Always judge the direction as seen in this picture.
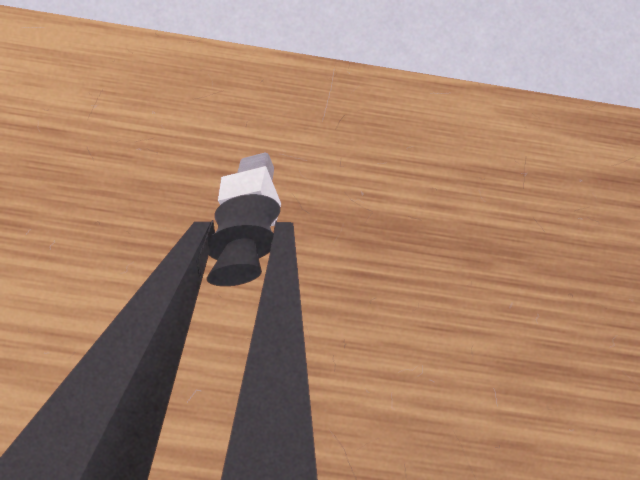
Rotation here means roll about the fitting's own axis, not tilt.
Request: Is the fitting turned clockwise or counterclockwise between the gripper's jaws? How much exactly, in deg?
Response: 16° counterclockwise
